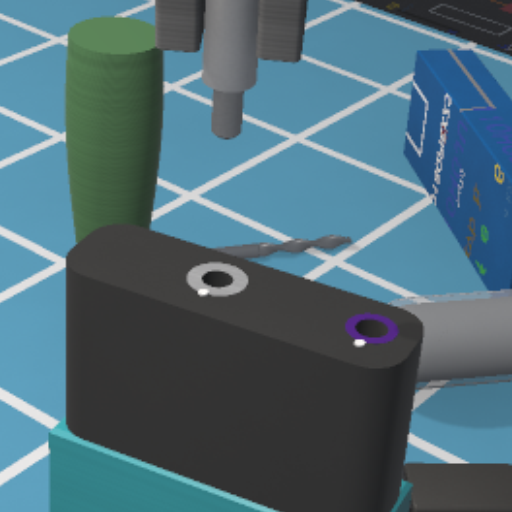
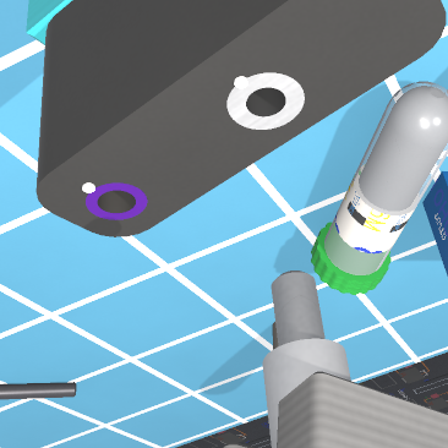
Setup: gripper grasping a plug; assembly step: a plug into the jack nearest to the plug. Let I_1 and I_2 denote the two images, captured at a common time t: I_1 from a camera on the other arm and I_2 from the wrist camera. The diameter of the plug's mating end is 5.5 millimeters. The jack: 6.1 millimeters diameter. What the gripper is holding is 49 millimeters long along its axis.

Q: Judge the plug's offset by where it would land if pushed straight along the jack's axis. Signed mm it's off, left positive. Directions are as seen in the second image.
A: 1.1 mm
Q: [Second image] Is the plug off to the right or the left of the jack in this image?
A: The left
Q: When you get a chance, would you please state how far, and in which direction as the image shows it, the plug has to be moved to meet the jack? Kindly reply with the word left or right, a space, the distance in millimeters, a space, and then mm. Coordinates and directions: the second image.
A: right 1.1 mm
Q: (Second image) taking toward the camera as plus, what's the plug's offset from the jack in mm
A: +0.8 mm
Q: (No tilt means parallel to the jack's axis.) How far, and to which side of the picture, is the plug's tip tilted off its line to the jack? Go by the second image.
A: 2° to the right
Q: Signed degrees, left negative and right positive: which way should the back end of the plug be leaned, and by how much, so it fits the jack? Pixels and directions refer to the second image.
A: +2°
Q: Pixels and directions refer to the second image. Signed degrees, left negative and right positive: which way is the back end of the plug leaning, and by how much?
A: -2°
